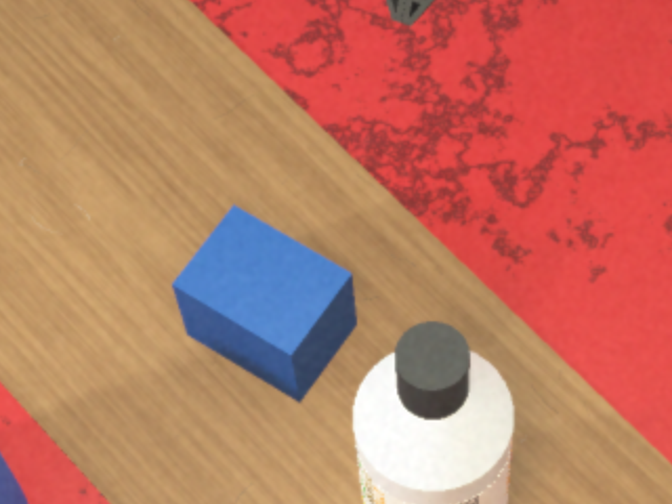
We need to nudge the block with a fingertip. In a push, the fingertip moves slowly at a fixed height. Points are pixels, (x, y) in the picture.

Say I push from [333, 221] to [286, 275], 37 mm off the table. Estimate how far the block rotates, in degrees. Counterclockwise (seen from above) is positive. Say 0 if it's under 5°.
0
